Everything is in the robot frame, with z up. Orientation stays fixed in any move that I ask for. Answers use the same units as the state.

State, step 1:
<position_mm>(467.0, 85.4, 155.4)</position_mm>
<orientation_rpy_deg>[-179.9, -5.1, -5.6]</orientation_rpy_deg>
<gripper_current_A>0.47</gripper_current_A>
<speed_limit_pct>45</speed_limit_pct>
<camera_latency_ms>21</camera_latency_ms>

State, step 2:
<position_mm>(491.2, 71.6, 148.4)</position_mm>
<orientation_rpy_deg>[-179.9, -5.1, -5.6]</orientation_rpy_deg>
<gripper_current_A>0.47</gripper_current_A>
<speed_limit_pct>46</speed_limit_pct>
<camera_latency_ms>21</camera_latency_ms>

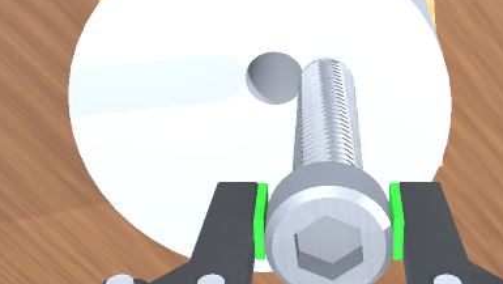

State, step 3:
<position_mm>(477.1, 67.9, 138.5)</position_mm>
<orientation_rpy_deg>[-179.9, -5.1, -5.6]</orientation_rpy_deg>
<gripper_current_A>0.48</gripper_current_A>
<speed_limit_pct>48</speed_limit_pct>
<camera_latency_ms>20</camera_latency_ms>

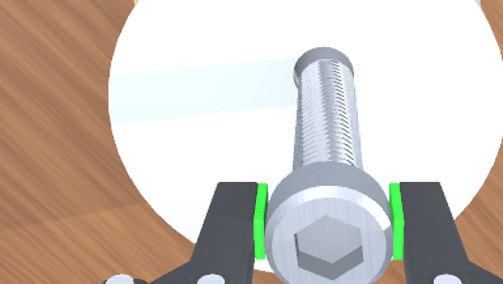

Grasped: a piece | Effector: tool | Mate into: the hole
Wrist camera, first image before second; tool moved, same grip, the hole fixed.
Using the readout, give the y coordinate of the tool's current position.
67.9 mm
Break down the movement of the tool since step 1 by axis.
(10.1, -17.5, -16.9)
